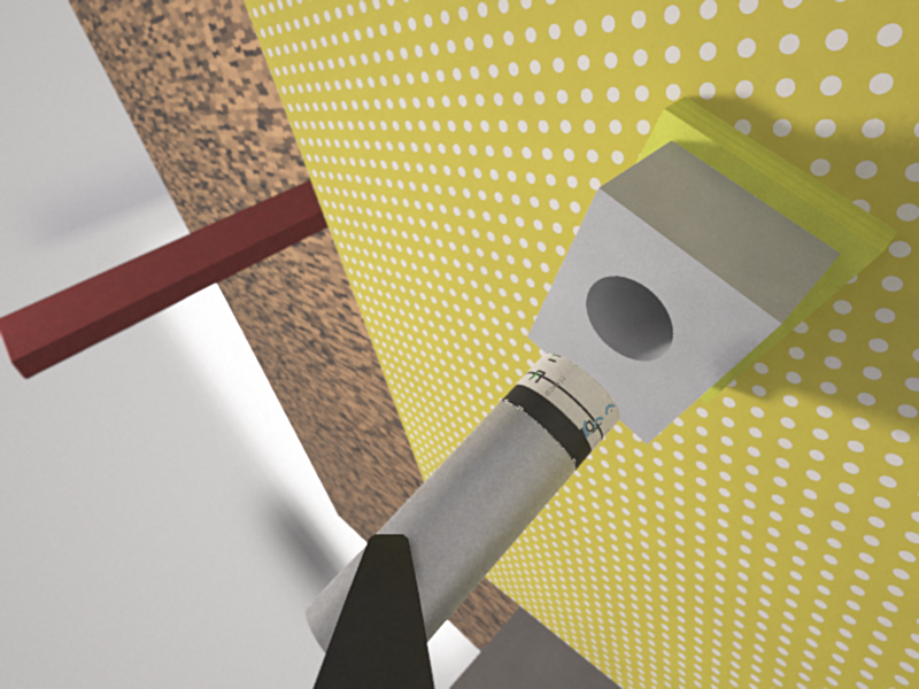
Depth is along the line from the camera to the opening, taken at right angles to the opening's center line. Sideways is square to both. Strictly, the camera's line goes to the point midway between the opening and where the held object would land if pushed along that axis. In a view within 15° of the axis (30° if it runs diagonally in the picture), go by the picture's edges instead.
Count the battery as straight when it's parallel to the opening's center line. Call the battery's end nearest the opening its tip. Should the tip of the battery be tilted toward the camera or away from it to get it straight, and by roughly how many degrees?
Away from the camera, 17°
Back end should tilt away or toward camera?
toward
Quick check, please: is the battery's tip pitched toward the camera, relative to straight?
Yes
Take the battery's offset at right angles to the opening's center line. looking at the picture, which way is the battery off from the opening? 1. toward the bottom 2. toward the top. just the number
1
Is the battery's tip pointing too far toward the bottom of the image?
No
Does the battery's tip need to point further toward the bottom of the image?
Yes
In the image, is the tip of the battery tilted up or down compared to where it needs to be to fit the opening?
up
